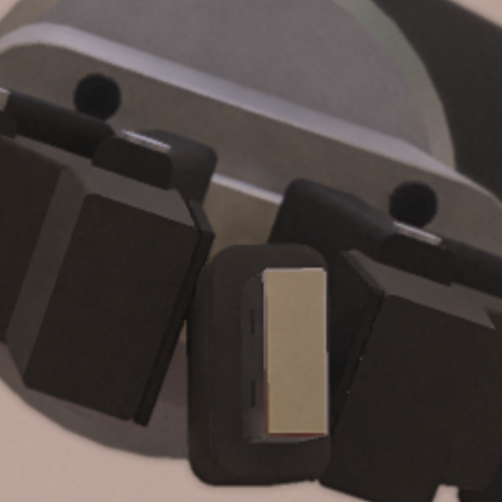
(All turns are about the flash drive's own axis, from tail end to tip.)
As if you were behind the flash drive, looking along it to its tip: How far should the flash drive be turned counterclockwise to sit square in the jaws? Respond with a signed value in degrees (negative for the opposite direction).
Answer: 19
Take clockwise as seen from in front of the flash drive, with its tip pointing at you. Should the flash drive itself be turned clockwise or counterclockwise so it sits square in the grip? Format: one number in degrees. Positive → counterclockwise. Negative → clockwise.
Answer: -19
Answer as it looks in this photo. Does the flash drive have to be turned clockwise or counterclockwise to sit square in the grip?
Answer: Clockwise
